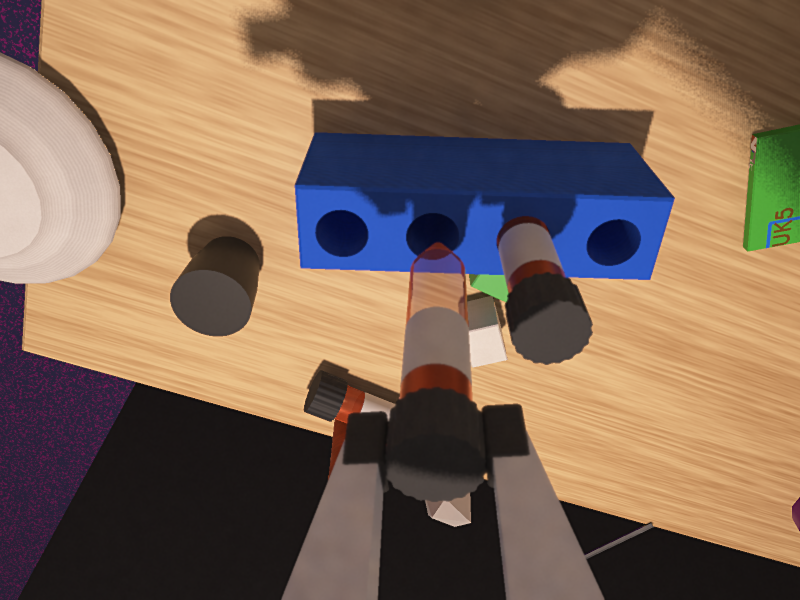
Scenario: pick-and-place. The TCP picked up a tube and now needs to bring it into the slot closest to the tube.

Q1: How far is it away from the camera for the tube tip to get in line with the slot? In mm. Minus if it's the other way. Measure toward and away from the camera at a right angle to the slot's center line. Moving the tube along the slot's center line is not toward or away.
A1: -3.0
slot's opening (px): (432, 237)
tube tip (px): (438, 248)
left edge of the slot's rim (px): (406, 238)
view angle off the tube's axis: 30°
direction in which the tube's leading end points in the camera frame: [0.06, -0.57, 0.82]
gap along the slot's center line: 3.2 mm
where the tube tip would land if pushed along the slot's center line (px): (437, 243)
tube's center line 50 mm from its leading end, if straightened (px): (443, 331)
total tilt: 2°
